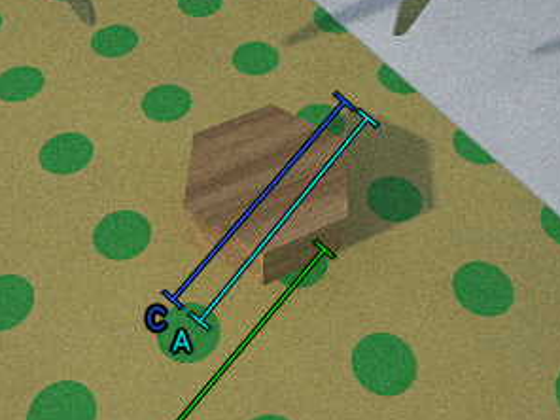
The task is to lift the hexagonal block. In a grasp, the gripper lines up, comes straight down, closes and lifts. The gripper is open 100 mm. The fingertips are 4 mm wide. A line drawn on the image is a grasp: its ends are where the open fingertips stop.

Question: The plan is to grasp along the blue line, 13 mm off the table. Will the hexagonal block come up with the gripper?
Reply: Yes.
